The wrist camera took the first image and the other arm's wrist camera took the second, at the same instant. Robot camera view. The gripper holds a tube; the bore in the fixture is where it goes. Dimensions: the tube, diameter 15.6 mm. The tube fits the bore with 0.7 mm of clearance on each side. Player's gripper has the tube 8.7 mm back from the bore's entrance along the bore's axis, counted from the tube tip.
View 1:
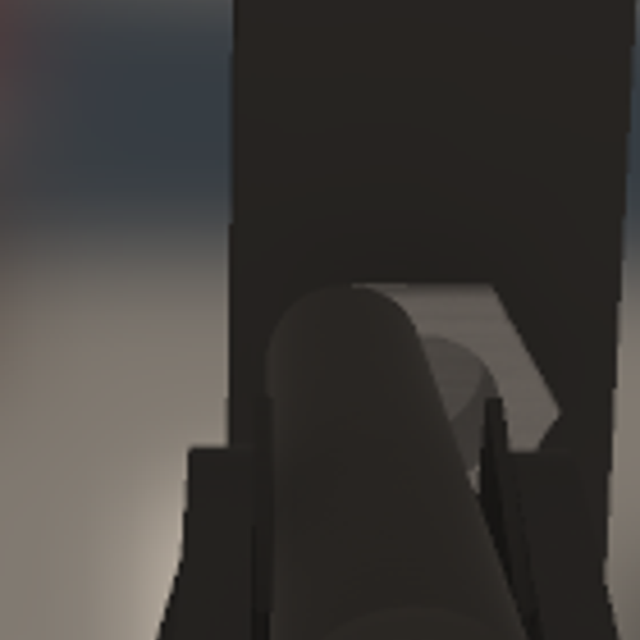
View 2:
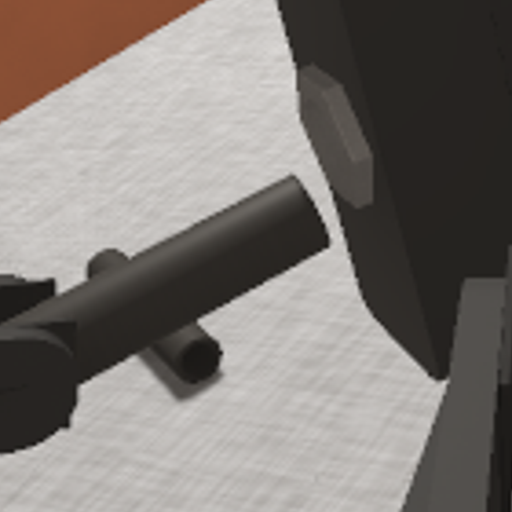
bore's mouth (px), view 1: x=421, y=412
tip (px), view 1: x=345, y=361
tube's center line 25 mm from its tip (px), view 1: x=357, y=430
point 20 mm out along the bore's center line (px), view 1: x=438, y=487
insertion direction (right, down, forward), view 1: [-0.02, -0.19, 0.98]
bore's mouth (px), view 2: x=324, y=139
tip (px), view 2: x=310, y=210
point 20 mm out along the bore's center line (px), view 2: x=226, y=180
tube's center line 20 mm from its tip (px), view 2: x=211, y=263
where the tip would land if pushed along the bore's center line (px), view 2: x=352, y=192
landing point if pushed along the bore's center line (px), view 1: x=341, y=333
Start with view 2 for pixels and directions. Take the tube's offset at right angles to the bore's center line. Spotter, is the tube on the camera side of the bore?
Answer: Yes
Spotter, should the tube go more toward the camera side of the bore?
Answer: No
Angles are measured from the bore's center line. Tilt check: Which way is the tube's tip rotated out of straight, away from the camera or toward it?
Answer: The tip is rotated 2° toward the camera.
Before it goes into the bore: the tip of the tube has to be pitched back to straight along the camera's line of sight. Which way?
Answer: Away from the lens
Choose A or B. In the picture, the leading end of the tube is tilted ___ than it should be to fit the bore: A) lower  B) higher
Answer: B
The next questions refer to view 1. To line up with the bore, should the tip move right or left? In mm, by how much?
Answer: right, 6.7 mm
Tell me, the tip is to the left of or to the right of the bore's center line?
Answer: left
